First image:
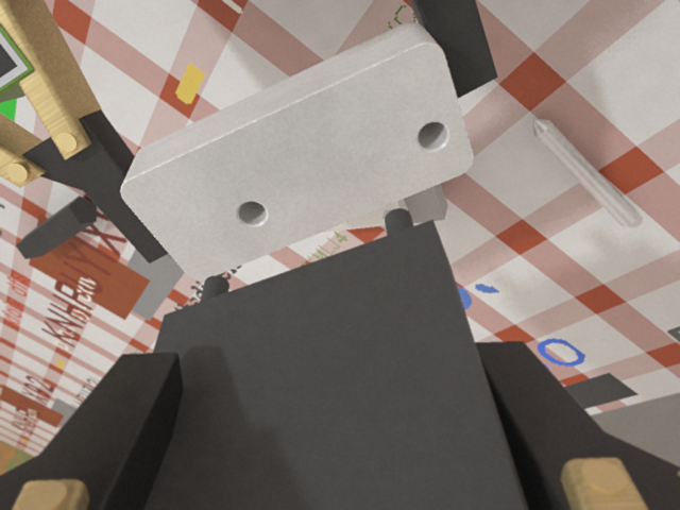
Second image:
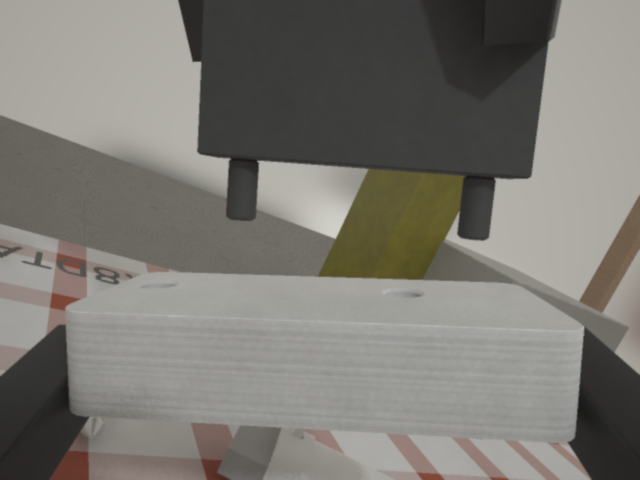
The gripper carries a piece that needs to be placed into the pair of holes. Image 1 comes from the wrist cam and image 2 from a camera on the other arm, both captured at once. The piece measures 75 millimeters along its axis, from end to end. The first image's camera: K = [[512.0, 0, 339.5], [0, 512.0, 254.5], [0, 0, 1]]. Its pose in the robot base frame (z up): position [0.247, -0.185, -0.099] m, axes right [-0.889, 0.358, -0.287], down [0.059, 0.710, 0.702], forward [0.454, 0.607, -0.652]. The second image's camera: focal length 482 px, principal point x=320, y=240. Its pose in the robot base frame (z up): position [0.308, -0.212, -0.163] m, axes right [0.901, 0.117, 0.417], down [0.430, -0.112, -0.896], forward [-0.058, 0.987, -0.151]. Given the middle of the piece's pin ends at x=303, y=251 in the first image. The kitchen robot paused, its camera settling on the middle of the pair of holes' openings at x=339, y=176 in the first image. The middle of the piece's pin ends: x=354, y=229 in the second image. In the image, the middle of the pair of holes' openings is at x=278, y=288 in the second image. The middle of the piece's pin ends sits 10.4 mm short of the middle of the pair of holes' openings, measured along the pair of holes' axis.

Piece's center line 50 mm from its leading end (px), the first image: x=299, y=459
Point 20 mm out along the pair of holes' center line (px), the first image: x=349, y=227
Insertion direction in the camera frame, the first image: [-0.10, -0.62, 0.78]
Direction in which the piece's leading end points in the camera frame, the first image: [-0.04, -0.64, 0.77]
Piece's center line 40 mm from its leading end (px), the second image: x=372, y=14
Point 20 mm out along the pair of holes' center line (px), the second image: x=279, y=178
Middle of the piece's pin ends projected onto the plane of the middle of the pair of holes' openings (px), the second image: x=353, y=281
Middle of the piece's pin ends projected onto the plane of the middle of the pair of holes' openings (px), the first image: x=301, y=225

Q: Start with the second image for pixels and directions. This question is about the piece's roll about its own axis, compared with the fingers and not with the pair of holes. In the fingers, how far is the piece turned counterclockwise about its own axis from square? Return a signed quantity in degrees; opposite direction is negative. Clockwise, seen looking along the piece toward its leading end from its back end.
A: 23

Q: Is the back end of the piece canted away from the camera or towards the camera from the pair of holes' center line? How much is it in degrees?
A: 0 degrees

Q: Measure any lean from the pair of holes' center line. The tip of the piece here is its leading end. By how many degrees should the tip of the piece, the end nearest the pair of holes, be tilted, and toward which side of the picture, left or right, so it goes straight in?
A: 3° to the right

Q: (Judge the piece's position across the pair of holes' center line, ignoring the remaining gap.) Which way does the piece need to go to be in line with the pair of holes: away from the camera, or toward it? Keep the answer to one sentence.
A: It needs to go toward the camera.
